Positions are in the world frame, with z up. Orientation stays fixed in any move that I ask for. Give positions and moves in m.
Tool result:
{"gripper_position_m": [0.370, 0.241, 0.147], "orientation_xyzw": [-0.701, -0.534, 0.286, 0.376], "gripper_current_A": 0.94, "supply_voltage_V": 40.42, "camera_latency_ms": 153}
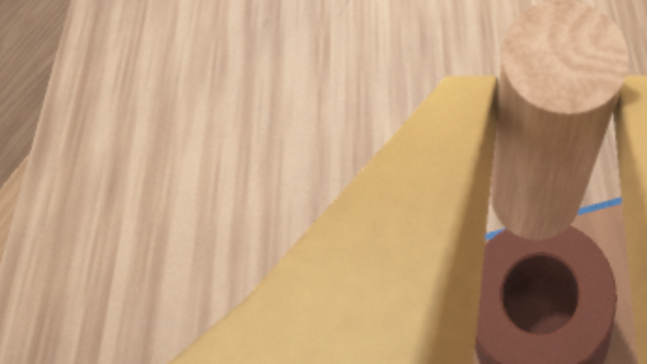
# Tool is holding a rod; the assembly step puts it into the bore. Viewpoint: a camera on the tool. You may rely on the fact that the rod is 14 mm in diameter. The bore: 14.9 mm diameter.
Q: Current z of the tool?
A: 0.147
